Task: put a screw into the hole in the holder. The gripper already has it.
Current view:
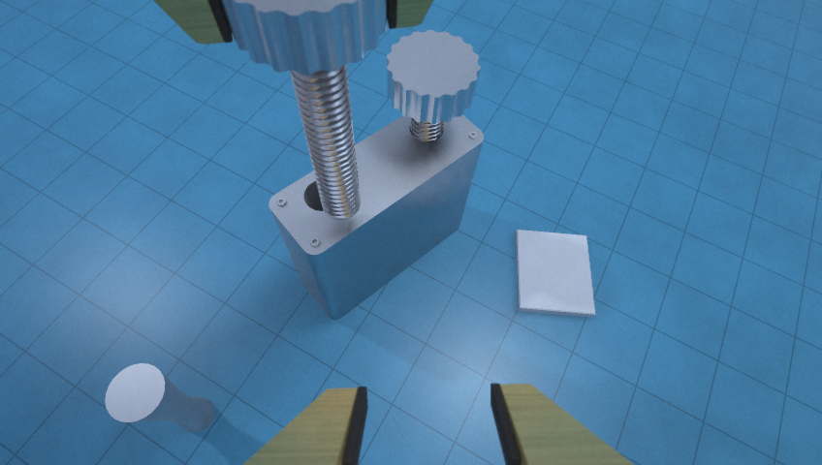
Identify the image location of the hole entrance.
[322, 194]
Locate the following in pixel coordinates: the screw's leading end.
[341, 204]
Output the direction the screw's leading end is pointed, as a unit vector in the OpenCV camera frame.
[-0.04, 0.49, 0.87]
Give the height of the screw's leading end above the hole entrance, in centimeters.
1.23 cm
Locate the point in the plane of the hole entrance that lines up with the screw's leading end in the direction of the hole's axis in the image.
[344, 219]
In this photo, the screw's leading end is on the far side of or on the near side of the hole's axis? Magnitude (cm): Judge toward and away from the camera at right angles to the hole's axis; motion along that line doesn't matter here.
Near side, 1.42 cm
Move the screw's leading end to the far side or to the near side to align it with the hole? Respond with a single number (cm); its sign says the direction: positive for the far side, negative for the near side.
1.42
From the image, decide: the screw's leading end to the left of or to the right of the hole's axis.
Right
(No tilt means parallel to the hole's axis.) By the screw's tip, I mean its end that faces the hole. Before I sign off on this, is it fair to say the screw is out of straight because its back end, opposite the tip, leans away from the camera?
Yes
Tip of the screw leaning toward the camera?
Yes
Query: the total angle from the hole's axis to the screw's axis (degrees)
2°
